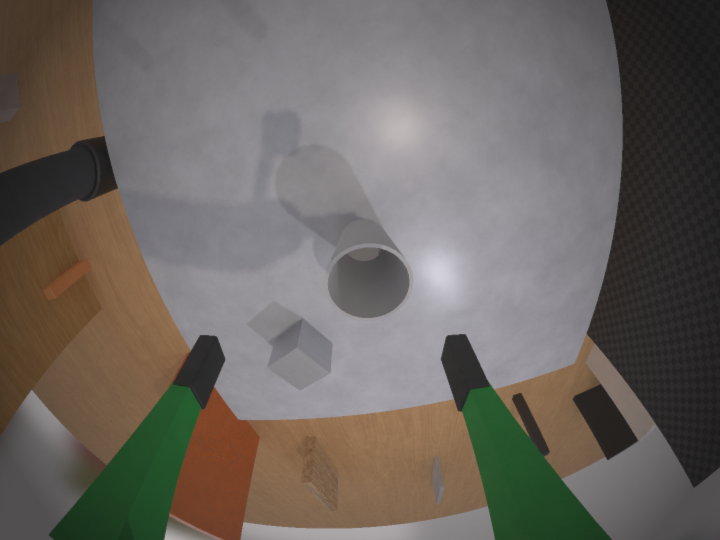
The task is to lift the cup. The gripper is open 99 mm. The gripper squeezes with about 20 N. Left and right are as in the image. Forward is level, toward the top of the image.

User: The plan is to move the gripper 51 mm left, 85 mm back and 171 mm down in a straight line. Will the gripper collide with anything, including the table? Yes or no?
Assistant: Yes
